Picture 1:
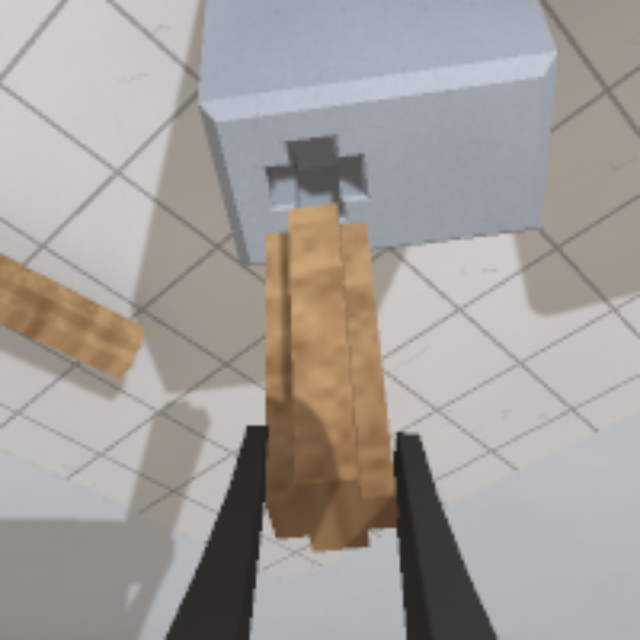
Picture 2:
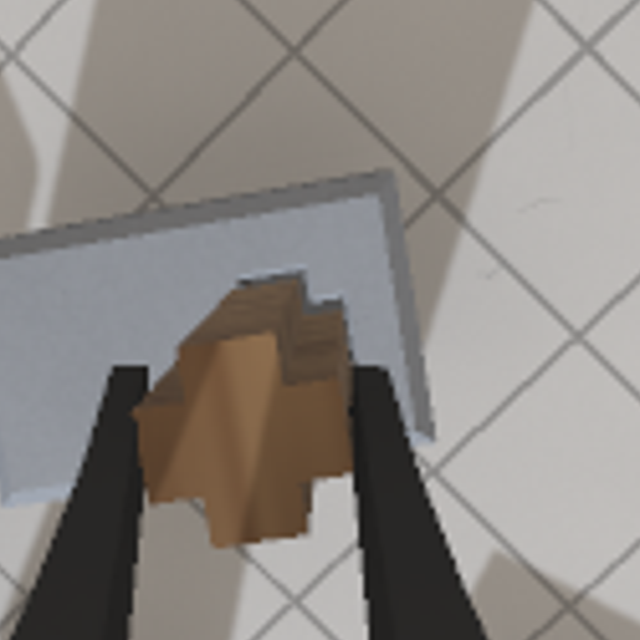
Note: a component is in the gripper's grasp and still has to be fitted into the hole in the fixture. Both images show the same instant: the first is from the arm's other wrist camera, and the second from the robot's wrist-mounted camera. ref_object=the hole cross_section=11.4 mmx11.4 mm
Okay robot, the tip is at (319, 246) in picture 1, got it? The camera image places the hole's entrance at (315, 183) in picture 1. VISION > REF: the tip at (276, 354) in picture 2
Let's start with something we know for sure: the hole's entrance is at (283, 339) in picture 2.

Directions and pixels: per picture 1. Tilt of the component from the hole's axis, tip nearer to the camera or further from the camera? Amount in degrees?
0.2° nearer
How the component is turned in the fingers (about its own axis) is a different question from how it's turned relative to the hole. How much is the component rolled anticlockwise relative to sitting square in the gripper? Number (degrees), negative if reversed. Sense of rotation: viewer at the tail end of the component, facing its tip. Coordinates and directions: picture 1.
9.9
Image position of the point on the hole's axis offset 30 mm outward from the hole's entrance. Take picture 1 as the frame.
(326, 369)
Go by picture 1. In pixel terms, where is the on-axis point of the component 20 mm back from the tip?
(326, 380)
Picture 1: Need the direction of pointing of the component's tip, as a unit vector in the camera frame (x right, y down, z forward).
[-0.04, -0.80, 0.60]
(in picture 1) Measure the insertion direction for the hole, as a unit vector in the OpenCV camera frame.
[-0.04, -0.80, 0.60]
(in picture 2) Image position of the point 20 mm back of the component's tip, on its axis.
(260, 394)
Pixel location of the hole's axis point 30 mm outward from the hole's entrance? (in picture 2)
(262, 395)
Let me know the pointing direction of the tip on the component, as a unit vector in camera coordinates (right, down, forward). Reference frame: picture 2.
[0.08, -0.16, 0.98]
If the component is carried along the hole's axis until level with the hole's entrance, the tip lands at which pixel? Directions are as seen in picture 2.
(282, 337)
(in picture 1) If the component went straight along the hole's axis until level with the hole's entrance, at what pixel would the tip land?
(315, 185)
